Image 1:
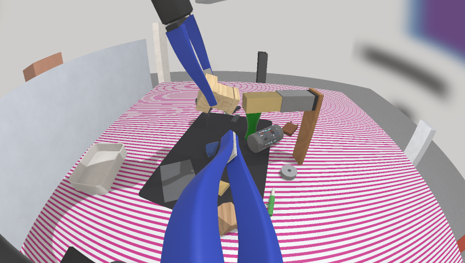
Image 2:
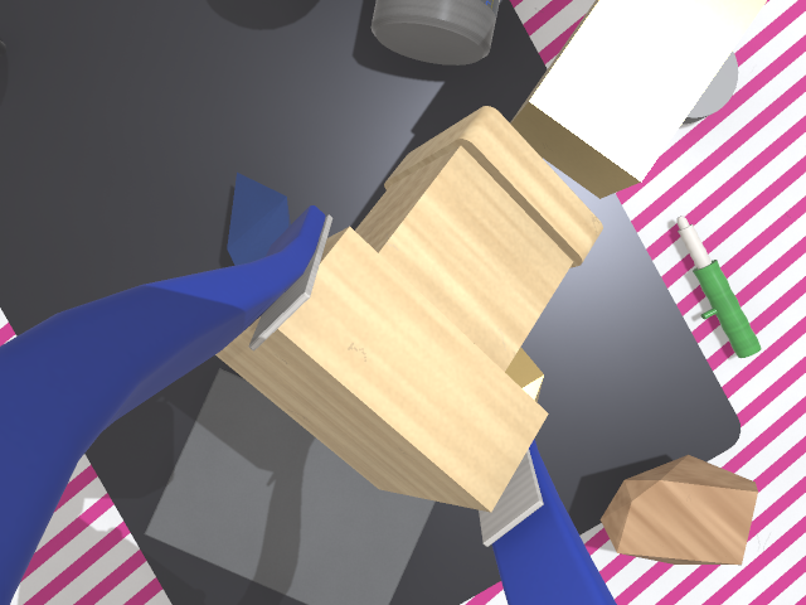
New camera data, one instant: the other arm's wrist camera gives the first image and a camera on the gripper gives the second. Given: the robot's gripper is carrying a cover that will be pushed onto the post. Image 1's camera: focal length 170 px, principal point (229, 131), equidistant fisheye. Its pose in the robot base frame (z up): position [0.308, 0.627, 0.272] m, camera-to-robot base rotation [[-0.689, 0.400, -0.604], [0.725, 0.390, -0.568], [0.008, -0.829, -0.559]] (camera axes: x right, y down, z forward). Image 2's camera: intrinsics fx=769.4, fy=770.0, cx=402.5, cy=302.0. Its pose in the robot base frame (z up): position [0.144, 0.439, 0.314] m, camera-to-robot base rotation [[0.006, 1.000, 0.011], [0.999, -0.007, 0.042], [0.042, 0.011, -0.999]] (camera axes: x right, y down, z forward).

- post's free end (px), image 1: (244, 103)
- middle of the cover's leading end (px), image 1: (234, 101)
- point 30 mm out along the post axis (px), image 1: (225, 104)
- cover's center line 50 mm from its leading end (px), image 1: (204, 91)
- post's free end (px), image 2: (567, 154)
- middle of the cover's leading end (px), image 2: (499, 189)
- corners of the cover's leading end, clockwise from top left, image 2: (403, 155), (490, 100), (609, 228), (507, 259)
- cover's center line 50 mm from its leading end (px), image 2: (355, 393)
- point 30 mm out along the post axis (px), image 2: (480, 279)
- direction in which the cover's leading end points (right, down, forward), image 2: [0.54, -0.75, 0.39]
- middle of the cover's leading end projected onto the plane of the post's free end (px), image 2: (539, 133)
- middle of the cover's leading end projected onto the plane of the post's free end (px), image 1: (243, 100)
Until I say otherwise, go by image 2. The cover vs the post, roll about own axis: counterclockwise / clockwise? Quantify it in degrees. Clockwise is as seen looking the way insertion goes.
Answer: clockwise, 15.4°
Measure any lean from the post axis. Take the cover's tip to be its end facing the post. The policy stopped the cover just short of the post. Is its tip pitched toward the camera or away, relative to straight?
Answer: Its tip is pitched away from the camera.
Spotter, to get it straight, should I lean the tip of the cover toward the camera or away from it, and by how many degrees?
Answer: Toward the camera, 22.1°
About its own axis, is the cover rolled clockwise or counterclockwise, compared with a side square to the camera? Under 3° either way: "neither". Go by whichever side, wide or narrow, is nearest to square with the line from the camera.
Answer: clockwise
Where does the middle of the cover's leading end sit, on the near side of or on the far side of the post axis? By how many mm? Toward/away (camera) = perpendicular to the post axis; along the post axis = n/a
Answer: near side, 1 mm
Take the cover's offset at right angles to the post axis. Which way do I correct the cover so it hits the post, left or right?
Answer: right
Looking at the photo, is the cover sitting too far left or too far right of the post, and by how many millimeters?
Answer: Too far left, 7 mm
